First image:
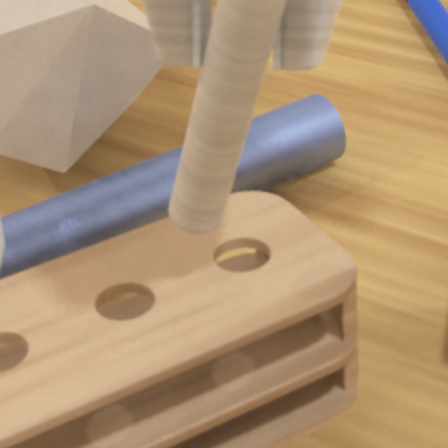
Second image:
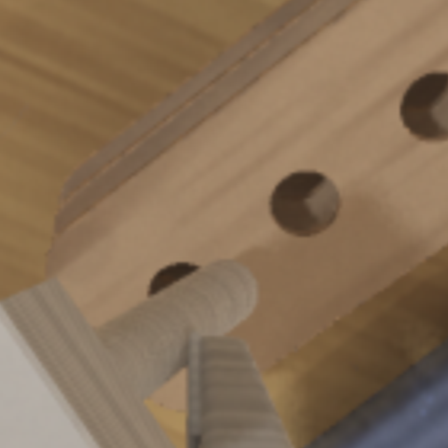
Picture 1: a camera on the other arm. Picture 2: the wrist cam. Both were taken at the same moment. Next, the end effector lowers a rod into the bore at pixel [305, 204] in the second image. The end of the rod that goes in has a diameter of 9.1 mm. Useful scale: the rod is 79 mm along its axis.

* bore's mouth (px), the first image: (125, 301)
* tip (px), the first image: (195, 212)
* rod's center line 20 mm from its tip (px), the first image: (216, 134)
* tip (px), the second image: (226, 291)
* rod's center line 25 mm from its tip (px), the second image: (174, 327)
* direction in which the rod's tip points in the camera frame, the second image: [0.30, -0.18, 0.94]
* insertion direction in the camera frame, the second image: [0.01, -0.44, 0.90]
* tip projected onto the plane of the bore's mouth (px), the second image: (222, 253)
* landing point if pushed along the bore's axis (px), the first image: (202, 276)
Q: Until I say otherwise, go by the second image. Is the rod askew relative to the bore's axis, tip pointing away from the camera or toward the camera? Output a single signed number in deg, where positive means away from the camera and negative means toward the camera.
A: 18
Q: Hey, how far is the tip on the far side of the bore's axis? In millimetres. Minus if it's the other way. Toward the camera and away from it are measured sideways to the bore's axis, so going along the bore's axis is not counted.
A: 5
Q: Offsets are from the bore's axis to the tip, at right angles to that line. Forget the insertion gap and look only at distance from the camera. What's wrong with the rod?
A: Too far from the camera.
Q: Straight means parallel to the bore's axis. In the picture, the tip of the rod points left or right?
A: right
